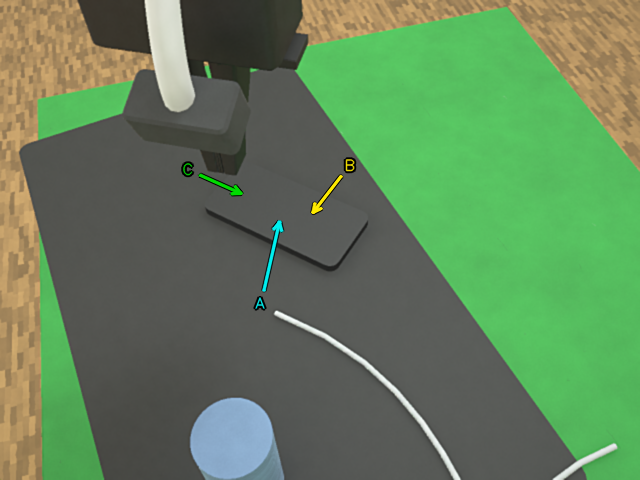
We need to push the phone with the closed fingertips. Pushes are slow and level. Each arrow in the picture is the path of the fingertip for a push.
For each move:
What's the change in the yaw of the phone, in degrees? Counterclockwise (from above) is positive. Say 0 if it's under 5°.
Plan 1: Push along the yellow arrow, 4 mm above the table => -18
